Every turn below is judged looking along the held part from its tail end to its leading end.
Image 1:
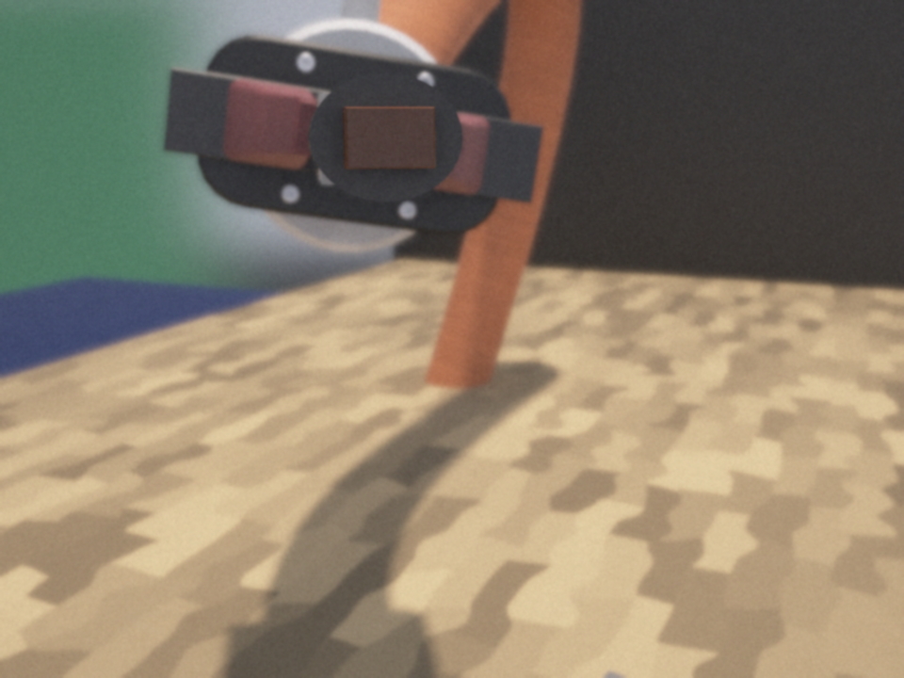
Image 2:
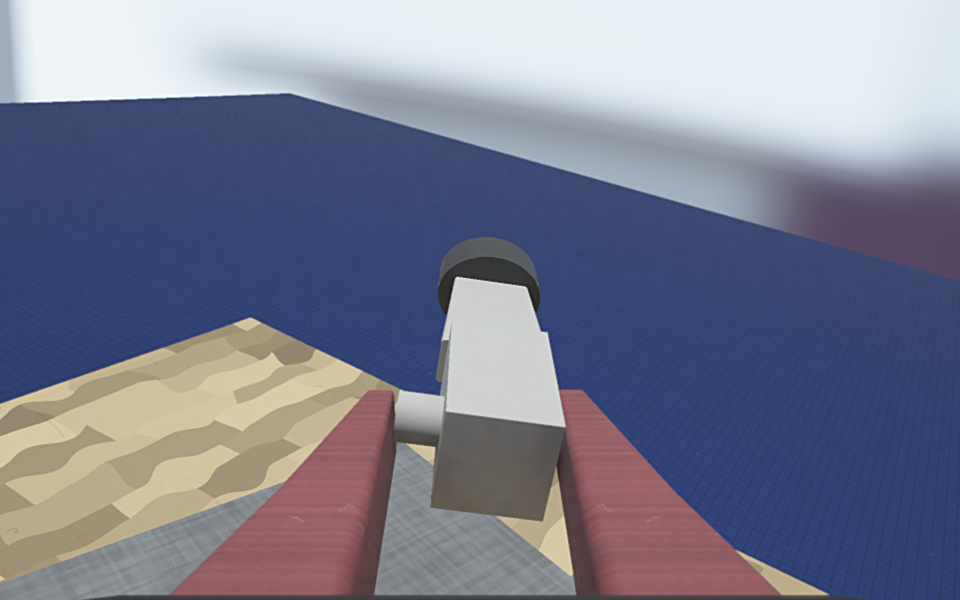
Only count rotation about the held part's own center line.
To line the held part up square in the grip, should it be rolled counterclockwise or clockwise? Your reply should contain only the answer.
counterclockwise
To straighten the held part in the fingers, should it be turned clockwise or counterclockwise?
counterclockwise
